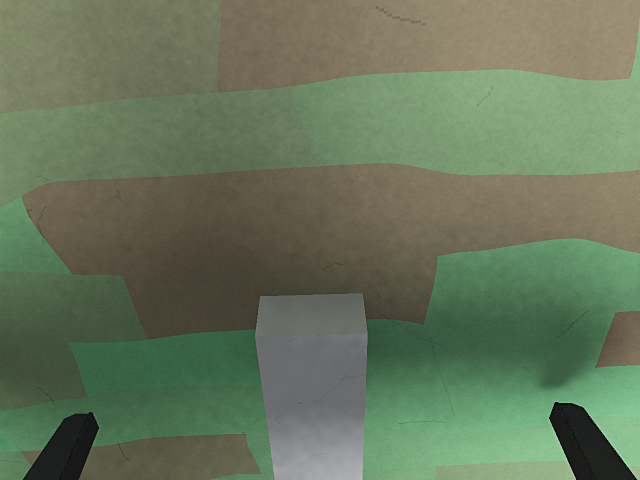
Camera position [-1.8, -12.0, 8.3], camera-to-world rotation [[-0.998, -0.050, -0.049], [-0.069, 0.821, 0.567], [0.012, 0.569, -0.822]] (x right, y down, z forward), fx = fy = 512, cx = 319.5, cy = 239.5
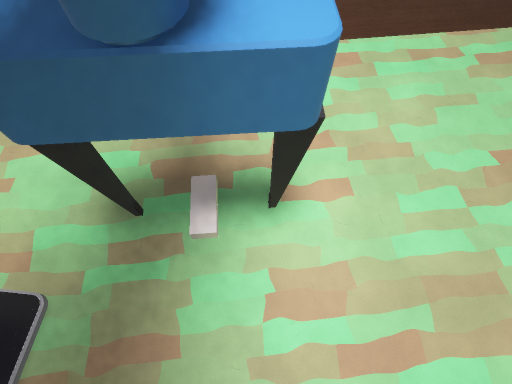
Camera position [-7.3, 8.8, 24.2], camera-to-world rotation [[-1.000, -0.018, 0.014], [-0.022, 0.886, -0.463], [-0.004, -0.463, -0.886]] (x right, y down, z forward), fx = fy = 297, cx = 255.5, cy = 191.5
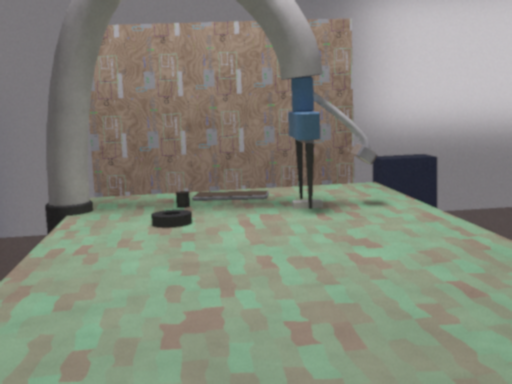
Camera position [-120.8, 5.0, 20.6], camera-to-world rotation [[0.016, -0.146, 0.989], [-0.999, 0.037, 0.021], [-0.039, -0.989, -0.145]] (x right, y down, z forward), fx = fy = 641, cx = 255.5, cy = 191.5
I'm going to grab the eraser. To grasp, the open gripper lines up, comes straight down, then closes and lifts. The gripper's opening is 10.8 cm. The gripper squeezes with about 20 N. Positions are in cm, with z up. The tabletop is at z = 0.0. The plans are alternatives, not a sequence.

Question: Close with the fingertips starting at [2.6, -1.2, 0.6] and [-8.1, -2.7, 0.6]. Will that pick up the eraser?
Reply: Yes

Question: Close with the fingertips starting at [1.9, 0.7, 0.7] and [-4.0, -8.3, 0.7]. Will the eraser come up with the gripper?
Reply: No.

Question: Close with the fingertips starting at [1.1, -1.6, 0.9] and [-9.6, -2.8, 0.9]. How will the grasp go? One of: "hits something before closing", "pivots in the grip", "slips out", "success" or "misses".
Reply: success

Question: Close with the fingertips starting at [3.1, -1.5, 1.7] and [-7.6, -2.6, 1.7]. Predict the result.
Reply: The fingers miss it, and close on air.

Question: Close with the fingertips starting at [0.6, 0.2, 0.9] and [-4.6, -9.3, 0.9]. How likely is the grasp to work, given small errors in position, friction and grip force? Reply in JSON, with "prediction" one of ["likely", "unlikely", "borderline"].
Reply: {"prediction": "unlikely"}
